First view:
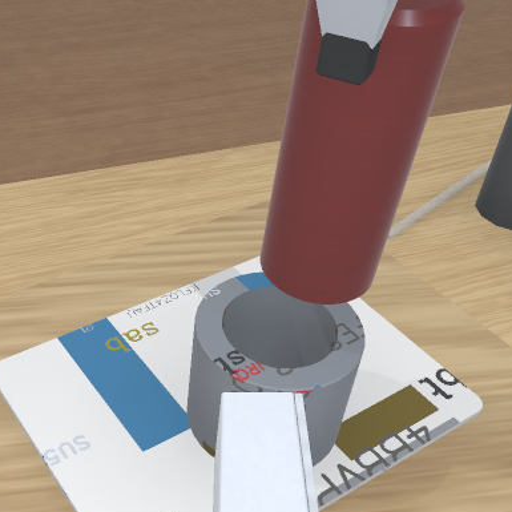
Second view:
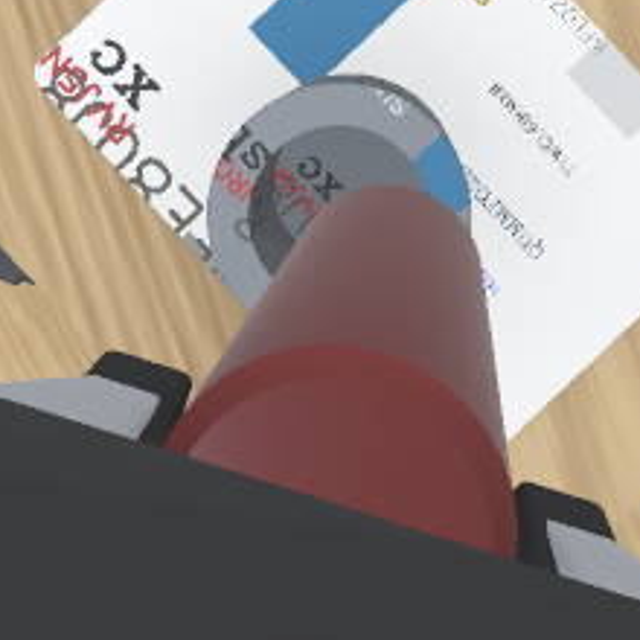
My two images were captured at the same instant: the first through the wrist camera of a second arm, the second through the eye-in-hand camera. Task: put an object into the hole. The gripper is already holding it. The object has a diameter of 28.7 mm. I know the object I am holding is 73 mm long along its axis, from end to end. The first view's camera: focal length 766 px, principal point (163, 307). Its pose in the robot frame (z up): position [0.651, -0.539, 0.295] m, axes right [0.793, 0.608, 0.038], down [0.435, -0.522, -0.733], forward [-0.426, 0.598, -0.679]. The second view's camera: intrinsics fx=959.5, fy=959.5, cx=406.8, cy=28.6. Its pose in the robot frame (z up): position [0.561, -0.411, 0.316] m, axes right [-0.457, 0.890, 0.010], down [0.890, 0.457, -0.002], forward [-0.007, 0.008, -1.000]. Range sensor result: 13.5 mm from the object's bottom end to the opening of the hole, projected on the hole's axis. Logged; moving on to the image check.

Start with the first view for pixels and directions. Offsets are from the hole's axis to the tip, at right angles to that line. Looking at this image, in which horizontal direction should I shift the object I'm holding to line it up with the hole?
To the left.

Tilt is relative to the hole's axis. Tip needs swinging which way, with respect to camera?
Toward the camera.

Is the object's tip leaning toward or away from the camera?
It's leaning away from the camera.

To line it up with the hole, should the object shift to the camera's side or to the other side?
the camera's side
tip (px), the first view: (315, 269)
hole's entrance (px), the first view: (279, 325)
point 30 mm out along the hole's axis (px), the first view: (297, 232)
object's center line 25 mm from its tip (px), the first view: (335, 189)
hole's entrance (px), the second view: (339, 216)
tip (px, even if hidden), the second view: (387, 276)
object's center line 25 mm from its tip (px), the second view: (375, 331)
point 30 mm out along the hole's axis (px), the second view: (325, 259)
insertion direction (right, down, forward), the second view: [-0.01, 0.00, 1.00]
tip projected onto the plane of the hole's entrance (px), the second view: (388, 255)
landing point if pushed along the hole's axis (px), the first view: (306, 308)

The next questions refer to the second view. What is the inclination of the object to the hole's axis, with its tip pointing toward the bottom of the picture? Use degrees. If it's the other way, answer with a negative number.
-1
